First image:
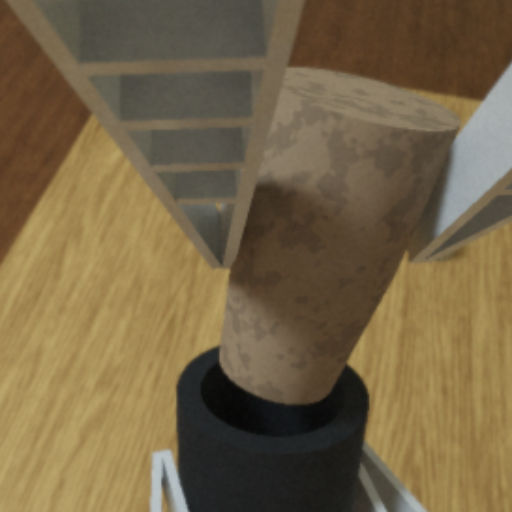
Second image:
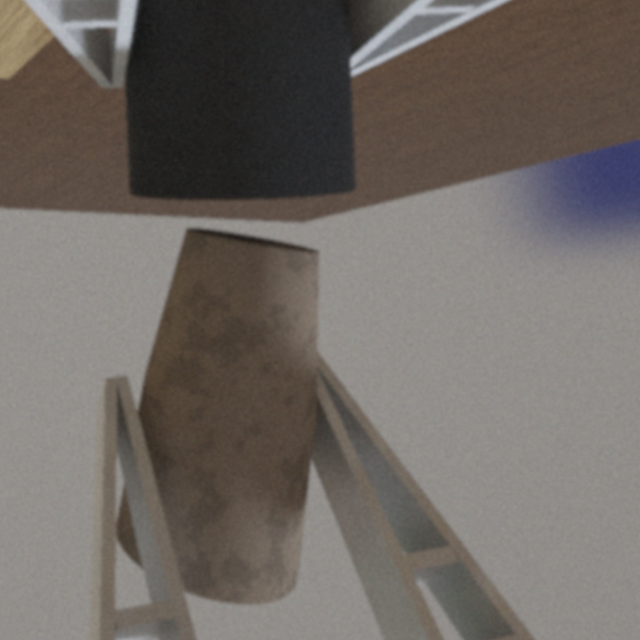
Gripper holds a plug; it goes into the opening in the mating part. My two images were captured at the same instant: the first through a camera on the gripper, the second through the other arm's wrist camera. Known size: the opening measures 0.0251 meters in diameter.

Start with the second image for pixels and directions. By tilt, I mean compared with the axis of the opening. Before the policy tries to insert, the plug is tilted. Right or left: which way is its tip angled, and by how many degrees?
Right, 11 degrees
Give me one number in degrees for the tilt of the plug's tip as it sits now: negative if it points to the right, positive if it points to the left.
-11°
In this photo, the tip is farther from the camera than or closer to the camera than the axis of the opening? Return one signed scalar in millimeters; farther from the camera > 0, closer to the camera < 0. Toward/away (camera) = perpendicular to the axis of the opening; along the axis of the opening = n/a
-3.0
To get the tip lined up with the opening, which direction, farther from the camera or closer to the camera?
farther
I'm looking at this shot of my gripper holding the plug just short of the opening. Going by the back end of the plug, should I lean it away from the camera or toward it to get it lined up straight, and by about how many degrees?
Away from the camera, 5°
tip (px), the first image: (275, 368)
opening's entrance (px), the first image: (271, 390)
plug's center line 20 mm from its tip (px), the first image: (310, 262)
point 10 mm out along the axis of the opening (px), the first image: (275, 342)
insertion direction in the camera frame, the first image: [0.02, 0.84, 0.53]
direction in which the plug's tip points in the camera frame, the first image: [-0.18, 0.83, 0.52]
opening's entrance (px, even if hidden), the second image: (238, 190)
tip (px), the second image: (251, 239)
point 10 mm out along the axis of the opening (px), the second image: (241, 255)
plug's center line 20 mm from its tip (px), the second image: (230, 373)
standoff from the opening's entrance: 7.1 mm
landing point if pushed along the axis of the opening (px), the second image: (249, 191)
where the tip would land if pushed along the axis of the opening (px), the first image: (273, 402)
